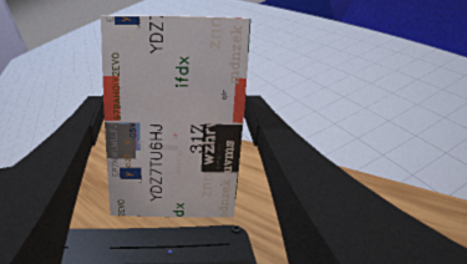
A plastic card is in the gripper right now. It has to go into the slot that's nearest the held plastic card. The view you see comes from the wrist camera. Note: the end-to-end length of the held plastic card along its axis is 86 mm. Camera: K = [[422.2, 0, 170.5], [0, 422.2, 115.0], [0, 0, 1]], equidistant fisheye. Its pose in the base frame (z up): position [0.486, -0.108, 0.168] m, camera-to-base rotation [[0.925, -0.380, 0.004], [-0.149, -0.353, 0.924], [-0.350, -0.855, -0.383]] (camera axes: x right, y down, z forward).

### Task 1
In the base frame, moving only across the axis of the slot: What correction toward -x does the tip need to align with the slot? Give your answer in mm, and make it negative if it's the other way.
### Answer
+1.4
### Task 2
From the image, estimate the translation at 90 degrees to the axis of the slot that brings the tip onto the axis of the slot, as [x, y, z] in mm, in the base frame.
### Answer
[-1.4, -2.2, 0.4]
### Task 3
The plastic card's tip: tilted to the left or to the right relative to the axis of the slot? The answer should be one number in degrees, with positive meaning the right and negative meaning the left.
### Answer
-1
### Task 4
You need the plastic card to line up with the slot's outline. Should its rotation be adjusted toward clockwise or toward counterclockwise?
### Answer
It should be adjusted toward counterclockwise.
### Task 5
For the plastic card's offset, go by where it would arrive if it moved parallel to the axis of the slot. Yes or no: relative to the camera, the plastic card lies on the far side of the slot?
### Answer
Yes
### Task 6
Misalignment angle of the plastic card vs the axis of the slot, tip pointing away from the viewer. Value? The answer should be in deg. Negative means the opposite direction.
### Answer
-1
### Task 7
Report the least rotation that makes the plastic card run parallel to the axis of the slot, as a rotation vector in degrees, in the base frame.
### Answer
[1, -1, 0]
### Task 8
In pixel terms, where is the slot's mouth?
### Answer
[169, 246]
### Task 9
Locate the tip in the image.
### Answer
[172, 216]
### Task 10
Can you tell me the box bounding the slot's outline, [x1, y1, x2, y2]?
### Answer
[111, 243, 228, 249]
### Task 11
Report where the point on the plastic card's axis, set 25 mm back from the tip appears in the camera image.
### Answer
[173, 166]
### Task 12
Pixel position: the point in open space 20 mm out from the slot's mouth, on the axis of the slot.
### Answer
[169, 211]
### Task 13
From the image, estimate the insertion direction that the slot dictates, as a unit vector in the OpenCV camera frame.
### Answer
[0.01, 0.92, 0.39]
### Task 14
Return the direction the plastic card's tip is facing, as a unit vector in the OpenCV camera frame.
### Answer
[-0.01, 0.93, 0.38]
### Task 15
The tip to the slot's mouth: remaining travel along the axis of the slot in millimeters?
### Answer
15.4 mm
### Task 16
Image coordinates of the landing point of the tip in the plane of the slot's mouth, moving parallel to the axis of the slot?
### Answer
[172, 243]
